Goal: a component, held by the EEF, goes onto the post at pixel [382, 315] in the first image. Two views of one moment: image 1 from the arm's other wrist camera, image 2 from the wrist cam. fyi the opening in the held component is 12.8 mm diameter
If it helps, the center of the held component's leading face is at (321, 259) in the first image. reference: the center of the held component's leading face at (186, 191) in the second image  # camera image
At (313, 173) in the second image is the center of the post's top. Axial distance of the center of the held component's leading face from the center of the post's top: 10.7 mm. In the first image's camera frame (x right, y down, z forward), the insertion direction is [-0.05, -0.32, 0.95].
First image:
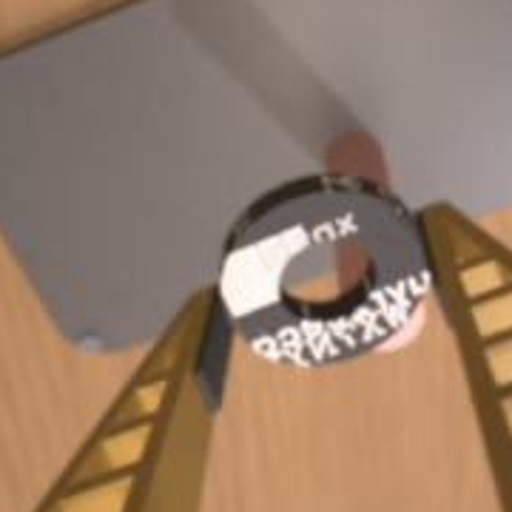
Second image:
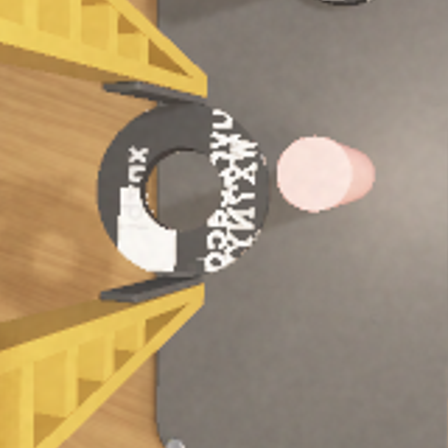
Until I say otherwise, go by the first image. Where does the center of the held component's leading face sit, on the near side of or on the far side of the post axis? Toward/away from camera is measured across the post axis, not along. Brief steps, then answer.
Leading end at (321, 259), post at (382, 315)
Gap along the axis ≈ 10.7 mm
Pushed straight on, it lands at (317, 219)
Its miss has a component of 103.5 px to the near side
Scale that way ≈ 6.06 px/mm
Offset = 103.5 / 6.06 = 17.1 mm
=> Near side
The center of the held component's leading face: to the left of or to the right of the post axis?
Left
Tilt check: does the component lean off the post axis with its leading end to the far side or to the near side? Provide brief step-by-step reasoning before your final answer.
Leading end at (321, 259)
10 mm back along its center line: (334, 309)
If it were straight, that would be at (324, 304)
The difference has a component of 6.9 px to the far side
At about 7.14 px/mm, that's 6.9 / 7.14 = 1.0 mm
Its rear end leans asin(1.0 / 10) = 6° that way, so its leading end points to the near side
=> Near side
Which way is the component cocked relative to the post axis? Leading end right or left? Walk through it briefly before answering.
Leading end at (321, 259)
10 mm back along its center line: (334, 309)
If it were straight, that would be at (324, 304)
The difference has a component of 9.1 px right
At about 8.31 px/mm, that's 9.1 / 8.31 = 1.1 mm
Its rear end leans asin(1.1 / 10) = 6° that way, so its leading end points left
=> Left
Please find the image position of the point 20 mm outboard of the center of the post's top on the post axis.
(399, 407)
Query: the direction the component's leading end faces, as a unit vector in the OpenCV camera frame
[-0.17, -0.39, 0.91]
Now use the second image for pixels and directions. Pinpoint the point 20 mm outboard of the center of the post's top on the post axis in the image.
(293, 173)
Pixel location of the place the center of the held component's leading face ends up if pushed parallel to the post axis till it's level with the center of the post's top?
(205, 190)
